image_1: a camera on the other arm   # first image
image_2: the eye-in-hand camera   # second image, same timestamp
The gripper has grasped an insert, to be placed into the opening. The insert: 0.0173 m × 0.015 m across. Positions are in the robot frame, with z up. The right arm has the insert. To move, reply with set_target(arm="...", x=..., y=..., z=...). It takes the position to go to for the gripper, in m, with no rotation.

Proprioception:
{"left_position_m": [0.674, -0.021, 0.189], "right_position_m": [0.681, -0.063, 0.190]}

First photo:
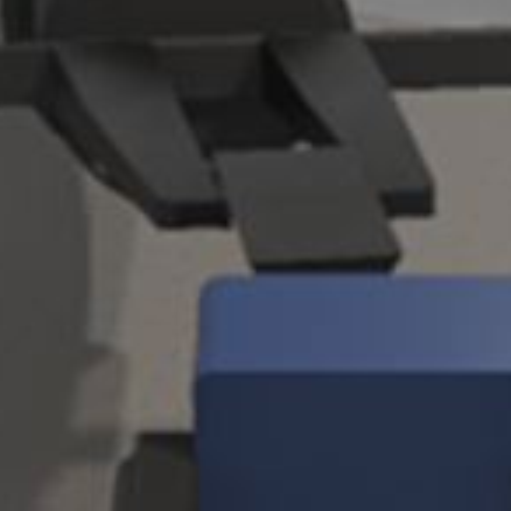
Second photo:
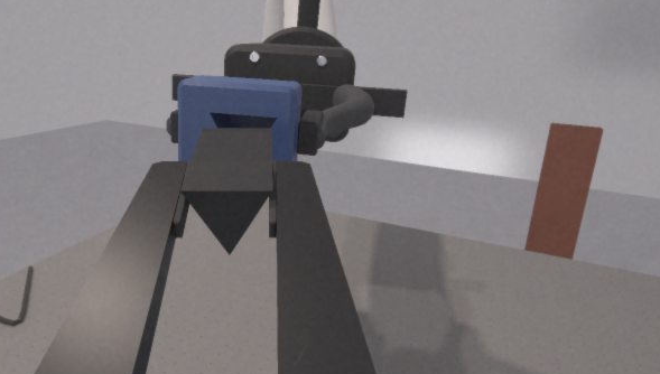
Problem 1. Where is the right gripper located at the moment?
[0.681, -0.063, 0.190]
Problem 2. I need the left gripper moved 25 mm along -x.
set_target(arm="left", x=0.649, y=-0.021, z=0.189)
